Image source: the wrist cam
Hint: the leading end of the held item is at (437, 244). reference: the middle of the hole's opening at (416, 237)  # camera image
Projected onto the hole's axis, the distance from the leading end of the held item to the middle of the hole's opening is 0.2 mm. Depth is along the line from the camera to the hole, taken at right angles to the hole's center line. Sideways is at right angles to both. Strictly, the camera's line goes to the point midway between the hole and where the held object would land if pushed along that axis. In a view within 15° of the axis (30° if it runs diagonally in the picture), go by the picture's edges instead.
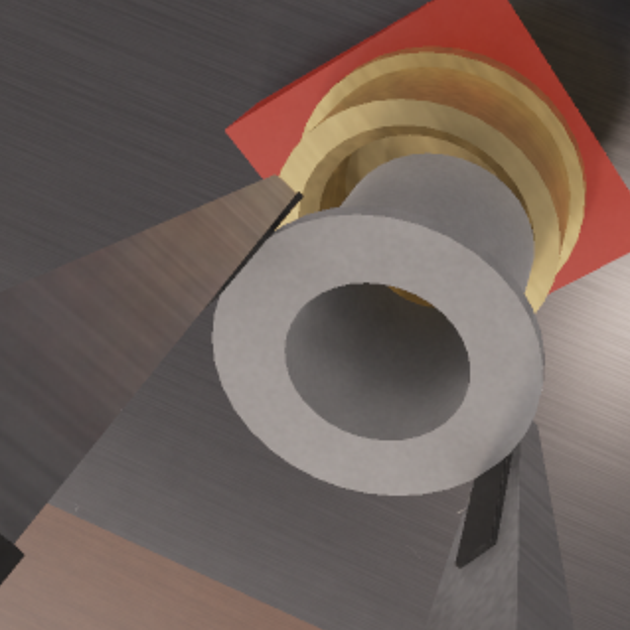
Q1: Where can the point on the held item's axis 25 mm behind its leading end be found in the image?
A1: (383, 352)
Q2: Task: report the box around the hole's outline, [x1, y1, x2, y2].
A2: [313, 141, 518, 325]
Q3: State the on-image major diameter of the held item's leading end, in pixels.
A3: 197 px
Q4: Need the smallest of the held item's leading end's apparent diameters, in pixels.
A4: 170 px
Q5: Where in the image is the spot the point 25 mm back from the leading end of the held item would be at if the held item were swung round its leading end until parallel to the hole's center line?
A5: (383, 352)
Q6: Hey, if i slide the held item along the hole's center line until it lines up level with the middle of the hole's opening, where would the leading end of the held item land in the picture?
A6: (437, 243)
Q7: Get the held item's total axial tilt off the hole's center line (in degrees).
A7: 0°
